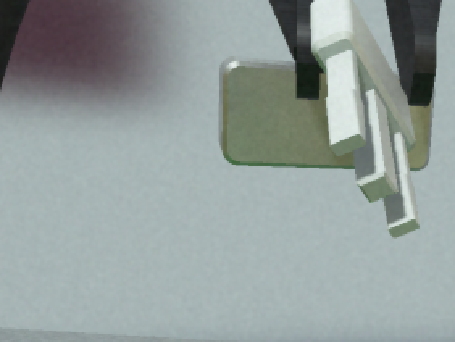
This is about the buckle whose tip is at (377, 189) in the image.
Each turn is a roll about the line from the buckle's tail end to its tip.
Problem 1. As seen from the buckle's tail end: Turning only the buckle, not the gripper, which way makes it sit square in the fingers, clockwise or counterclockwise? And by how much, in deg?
31.1° counterclockwise
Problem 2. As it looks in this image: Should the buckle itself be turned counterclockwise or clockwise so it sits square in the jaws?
Clockwise
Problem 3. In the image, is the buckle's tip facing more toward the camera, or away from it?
Toward
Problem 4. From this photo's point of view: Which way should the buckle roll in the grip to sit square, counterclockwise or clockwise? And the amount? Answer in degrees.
31.1° clockwise
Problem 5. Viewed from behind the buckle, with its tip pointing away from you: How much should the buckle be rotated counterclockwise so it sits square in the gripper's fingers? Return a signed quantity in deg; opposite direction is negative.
31.1
